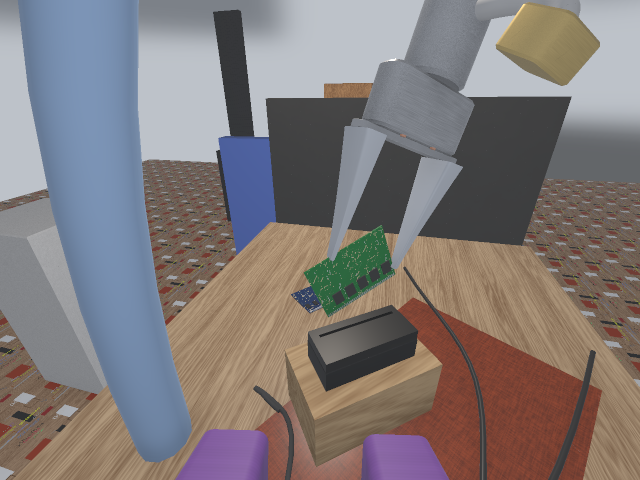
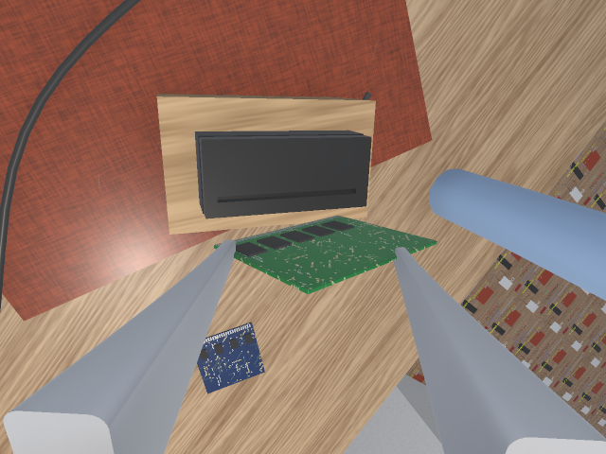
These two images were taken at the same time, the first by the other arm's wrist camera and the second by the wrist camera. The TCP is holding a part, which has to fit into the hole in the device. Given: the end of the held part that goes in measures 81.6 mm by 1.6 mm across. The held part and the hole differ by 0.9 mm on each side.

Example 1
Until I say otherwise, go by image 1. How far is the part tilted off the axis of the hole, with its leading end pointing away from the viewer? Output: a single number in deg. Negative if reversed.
15

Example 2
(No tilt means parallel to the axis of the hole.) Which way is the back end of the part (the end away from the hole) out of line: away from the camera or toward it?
Toward it

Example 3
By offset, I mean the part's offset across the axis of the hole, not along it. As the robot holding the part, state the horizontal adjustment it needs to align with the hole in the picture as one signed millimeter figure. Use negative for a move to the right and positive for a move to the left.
+3 mm

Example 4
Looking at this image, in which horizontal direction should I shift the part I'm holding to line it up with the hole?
To the left.

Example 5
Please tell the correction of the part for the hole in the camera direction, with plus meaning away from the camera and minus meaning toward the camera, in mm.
-16 mm

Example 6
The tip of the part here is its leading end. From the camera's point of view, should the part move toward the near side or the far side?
Toward the near side.

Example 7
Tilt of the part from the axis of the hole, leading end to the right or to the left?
Right

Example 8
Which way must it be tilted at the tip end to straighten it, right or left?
left
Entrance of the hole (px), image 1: (357, 323)
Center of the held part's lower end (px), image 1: (362, 295)
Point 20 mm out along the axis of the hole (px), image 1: (358, 307)
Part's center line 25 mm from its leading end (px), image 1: (355, 279)
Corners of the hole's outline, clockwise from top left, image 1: (319, 335), (391, 311), (393, 313), (320, 337)
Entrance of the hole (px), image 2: (290, 195)
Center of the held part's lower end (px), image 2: (283, 229)
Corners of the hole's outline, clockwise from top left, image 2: (217, 196), (355, 188), (355, 193), (218, 202)
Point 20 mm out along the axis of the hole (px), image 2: (301, 204)
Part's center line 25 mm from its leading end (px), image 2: (315, 240)
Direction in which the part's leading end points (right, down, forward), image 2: [-0.66, -0.20, 0.72]
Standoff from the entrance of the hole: 23 mm
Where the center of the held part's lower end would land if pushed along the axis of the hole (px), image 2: (272, 216)
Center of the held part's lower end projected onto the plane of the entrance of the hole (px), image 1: (361, 313)

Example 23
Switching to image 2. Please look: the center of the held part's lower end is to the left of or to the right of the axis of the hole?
Left

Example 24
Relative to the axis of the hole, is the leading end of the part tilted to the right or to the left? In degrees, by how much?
22° left

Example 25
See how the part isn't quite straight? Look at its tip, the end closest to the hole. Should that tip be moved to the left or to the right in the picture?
Right
